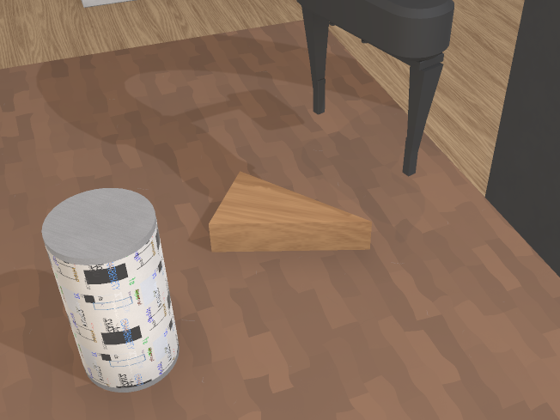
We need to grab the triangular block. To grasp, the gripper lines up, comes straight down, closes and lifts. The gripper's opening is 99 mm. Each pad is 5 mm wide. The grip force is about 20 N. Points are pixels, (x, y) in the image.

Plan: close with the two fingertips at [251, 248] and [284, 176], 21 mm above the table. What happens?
It's held firmly, and lifts cleanly.
